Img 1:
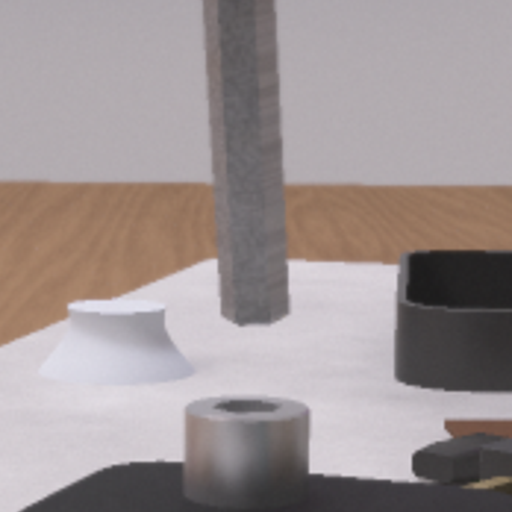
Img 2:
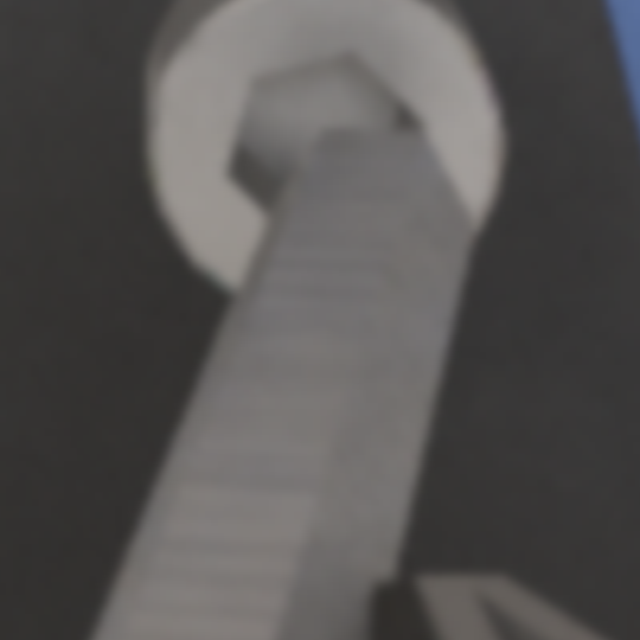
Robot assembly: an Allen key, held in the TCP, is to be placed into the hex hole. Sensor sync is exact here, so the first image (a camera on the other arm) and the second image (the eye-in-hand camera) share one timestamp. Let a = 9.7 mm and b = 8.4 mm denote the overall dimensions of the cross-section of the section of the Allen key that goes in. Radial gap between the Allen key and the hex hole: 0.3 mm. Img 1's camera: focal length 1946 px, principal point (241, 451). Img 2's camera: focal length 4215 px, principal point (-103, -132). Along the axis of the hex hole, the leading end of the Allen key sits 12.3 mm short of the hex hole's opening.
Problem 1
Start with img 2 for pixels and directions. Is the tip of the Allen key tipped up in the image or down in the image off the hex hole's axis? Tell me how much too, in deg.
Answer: 2° up

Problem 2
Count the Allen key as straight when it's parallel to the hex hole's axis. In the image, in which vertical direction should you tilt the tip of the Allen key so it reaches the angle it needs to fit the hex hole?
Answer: Down

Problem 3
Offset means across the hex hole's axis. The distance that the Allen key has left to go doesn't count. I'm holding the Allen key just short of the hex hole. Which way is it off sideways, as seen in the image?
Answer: Right.

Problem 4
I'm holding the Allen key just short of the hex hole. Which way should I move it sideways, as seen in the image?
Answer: Left.

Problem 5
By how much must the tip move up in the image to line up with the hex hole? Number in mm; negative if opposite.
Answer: 0

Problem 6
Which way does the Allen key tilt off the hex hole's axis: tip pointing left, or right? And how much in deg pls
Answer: 9° right

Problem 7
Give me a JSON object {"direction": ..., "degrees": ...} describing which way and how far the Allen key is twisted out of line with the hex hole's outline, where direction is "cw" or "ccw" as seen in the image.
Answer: {"direction": "cw", "degrees": 16}

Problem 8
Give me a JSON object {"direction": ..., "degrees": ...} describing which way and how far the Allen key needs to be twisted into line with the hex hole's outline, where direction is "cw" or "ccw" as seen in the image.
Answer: {"direction": "ccw", "degrees": 16}
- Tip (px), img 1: (255, 318)
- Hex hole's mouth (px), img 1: (247, 406)
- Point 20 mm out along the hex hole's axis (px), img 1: (248, 264)
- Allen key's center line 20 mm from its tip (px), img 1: (248, 177)
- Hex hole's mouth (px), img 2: (325, 149)
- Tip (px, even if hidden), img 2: (373, 212)
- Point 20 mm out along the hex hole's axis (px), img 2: (348, 251)
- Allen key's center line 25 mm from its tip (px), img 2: (321, 375)
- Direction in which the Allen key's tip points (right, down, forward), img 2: [0.20, -0.19, 0.96]
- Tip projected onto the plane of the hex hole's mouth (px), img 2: (357, 151)
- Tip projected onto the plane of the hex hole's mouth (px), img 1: (254, 404)
